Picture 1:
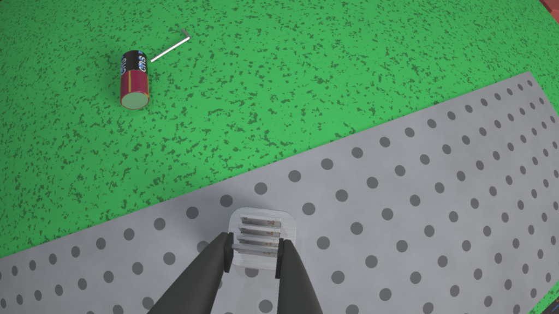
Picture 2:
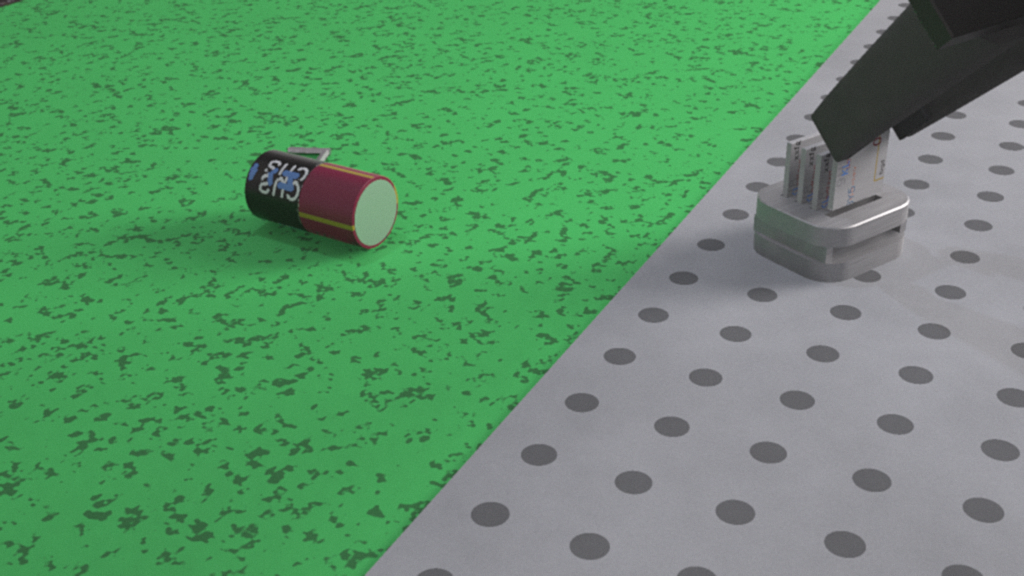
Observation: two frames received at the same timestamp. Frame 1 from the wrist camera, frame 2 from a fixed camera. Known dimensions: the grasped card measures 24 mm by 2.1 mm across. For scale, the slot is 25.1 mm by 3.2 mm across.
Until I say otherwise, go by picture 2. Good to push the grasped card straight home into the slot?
Yes. It's lined up and straight, so slide it straight in.
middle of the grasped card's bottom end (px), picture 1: (258, 253)
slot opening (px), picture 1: (258, 253)
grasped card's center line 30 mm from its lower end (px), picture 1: (254, 249)
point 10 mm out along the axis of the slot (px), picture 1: (257, 251)
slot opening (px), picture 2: (853, 205)
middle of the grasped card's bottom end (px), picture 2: (855, 200)
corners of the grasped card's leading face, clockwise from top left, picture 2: (827, 208), (876, 189), (881, 191), (832, 211)
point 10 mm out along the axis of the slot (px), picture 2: (857, 178)
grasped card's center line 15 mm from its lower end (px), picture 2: (860, 158)
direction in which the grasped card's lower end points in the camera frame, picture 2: [0.03, 0.87, 0.49]
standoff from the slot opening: 2 mm
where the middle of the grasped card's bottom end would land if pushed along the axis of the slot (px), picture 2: (854, 206)
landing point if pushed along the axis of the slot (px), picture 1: (258, 253)
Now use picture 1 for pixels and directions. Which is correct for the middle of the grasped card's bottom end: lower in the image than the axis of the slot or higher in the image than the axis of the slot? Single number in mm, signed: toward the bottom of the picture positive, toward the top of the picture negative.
0
